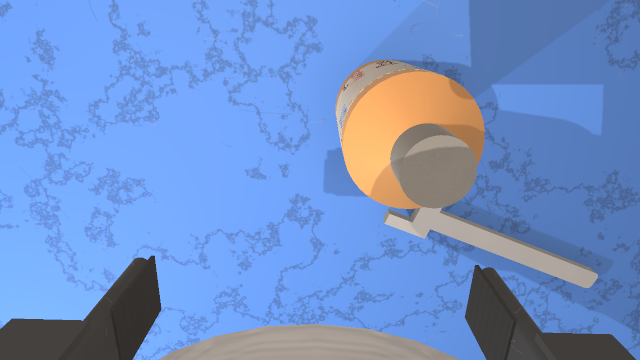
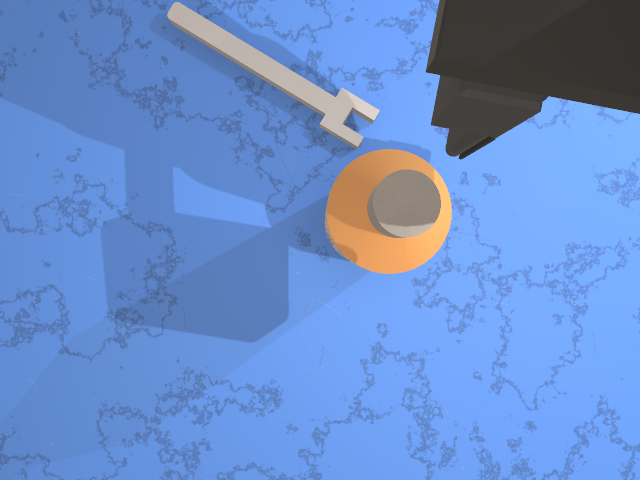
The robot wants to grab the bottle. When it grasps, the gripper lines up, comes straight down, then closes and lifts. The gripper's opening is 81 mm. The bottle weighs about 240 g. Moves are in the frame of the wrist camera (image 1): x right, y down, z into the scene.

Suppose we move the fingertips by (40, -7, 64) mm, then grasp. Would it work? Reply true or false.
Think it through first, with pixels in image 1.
Open fingertips: (316, 225) and (506, 231)
Their height above the table: 117 mm
Way in: clear.
Between the pads: nothing. They close 8 mm to the side of it.
Answer: false
